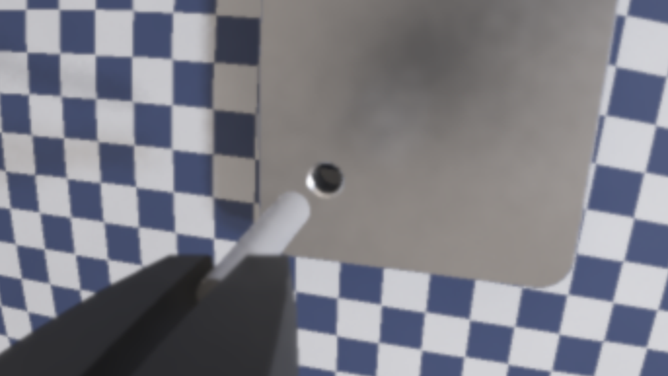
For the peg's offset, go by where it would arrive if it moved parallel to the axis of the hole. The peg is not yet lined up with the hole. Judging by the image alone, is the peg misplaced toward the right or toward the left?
Toward the right
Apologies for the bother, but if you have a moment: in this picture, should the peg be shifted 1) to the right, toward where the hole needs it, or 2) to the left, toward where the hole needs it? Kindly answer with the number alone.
2
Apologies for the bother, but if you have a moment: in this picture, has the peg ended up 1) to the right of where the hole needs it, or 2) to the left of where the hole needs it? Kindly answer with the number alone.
1
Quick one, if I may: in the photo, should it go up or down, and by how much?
Down, 2 mm
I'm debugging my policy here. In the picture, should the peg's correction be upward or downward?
Downward
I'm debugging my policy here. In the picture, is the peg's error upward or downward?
Upward
